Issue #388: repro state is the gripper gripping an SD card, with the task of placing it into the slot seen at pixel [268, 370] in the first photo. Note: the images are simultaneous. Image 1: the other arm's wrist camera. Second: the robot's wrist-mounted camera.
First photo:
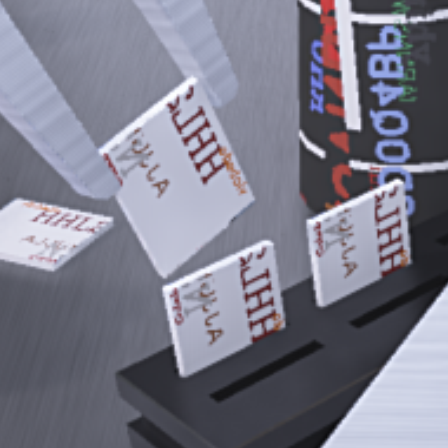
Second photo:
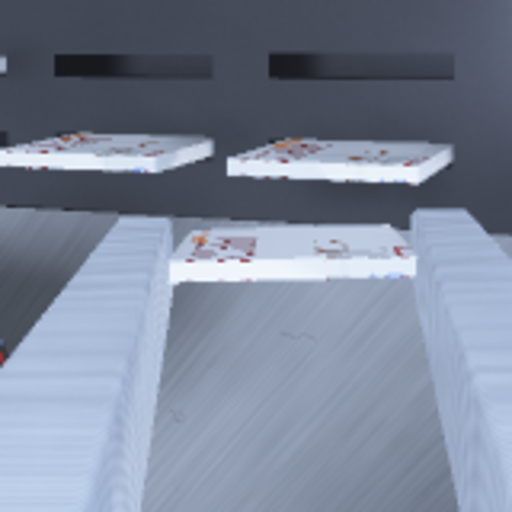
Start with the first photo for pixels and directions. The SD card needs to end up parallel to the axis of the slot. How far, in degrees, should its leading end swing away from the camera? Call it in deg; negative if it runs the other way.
-13
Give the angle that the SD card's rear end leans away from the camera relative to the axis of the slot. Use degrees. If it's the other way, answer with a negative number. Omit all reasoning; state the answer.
-13
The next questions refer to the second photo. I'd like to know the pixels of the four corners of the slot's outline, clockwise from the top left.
x=268, y=53, x=455, y=53, x=454, y=80, x=268, y=79
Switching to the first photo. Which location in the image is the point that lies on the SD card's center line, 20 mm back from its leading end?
x=170, y=164
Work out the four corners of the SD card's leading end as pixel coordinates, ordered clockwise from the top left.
x=159, y=274, x=249, y=198, x=256, y=202, x=165, y=279
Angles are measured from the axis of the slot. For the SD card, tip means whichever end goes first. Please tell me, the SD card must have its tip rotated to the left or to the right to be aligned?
To the left.
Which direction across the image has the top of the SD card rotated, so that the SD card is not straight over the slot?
Left
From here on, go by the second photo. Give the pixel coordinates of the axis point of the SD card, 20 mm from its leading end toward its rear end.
x=290, y=254
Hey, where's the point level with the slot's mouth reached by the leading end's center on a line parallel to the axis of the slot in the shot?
x=334, y=210
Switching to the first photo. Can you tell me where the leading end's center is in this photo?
x=208, y=238
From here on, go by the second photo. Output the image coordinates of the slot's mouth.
x=358, y=66
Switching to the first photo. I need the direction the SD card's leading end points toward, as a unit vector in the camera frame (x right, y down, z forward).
[0.20, 0.66, 0.72]
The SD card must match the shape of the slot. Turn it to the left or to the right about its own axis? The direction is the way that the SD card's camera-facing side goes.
left
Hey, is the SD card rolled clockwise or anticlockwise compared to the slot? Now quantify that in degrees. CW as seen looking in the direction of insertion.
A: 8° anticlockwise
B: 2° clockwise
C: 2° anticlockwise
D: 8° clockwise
C
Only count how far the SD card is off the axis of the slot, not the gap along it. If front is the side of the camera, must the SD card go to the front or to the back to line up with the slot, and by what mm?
To the front, 18.7 mm.
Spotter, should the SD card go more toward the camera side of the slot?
Yes
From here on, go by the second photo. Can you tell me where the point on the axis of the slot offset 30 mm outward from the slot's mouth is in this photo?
x=293, y=77
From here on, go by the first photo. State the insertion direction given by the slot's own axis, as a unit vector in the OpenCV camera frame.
[0.05, 0.85, 0.53]
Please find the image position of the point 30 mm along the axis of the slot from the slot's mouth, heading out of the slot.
x=246, y=236
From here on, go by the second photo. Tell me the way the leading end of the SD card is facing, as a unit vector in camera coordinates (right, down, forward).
[0.11, -0.09, 0.99]
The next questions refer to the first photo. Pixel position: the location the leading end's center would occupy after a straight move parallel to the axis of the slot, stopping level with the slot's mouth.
x=223, y=325
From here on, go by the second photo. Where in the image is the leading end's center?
x=290, y=235
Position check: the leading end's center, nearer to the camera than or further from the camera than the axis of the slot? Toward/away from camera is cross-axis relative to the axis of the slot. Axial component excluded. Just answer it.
further
